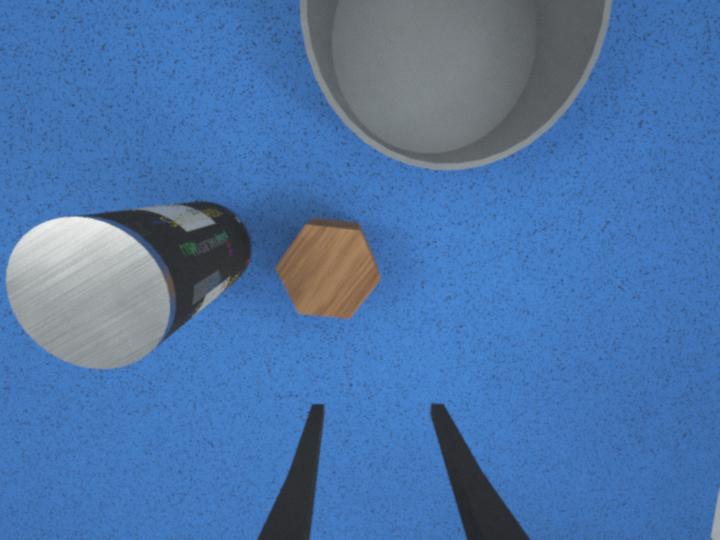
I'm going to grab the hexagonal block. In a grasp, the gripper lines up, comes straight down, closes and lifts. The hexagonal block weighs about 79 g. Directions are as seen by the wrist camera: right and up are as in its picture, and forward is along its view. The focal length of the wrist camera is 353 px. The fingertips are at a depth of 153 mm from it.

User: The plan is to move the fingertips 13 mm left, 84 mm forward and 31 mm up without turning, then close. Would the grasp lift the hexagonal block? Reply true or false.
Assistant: false

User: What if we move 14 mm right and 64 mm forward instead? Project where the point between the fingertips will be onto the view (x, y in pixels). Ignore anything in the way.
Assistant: (396, 367)

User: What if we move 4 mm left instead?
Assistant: (368, 408)

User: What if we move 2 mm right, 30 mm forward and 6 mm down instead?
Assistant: (379, 397)

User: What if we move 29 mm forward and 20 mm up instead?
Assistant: (374, 347)

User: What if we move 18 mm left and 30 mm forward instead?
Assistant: (340, 386)

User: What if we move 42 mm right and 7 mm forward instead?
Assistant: (470, 403)

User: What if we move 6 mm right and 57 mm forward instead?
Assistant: (383, 371)
